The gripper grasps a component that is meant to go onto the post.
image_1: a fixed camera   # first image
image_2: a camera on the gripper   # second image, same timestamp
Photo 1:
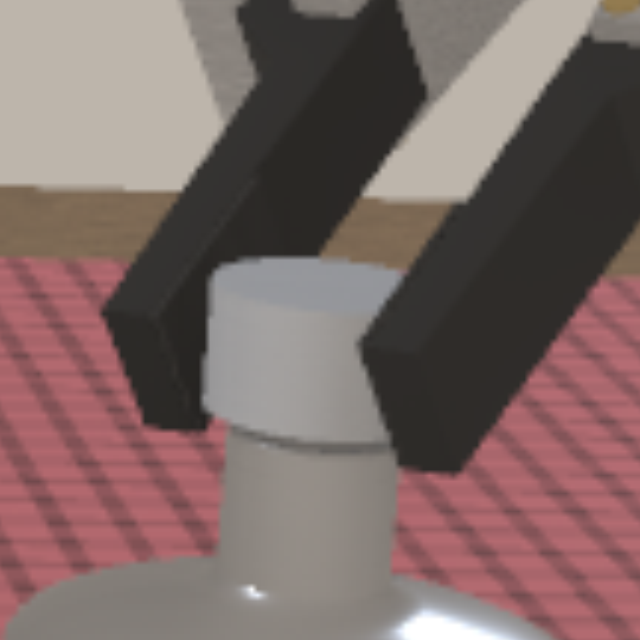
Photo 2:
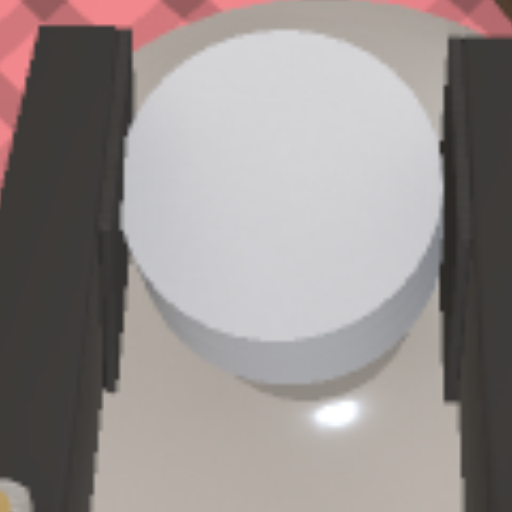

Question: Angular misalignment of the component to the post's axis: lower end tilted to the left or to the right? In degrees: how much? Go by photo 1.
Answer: Right, 0.4°
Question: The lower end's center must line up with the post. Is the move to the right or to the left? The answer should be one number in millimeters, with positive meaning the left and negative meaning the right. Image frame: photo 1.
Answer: 0.0
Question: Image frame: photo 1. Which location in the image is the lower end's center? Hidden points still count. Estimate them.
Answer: [316, 412]
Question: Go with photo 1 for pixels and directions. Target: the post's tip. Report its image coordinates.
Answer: [314, 429]
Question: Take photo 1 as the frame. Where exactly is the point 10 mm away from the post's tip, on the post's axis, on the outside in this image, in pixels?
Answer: [323, 332]
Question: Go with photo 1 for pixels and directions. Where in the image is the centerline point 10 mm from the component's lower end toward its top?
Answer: [324, 314]
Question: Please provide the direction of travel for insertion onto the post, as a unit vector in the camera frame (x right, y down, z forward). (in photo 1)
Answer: [-0.07, 0.98, 0.17]
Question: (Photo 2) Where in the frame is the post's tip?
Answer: [293, 242]
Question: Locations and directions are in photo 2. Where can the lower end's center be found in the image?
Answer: [291, 236]
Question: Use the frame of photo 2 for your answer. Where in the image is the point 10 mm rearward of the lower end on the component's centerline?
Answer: [282, 195]
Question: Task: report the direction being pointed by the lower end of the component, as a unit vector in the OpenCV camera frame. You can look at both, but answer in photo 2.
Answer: [0.09, 0.31, 0.95]
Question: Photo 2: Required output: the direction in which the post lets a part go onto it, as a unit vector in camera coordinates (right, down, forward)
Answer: [0.10, 0.31, 0.94]
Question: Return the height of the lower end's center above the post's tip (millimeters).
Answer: 1.7 mm
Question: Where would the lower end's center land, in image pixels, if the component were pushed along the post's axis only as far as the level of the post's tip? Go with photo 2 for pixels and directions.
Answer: [293, 243]
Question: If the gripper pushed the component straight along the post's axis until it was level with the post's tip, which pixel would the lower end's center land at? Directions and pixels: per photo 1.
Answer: [315, 429]
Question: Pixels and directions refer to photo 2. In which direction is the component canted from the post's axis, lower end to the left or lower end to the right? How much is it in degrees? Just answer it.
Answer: Left, 0.4°
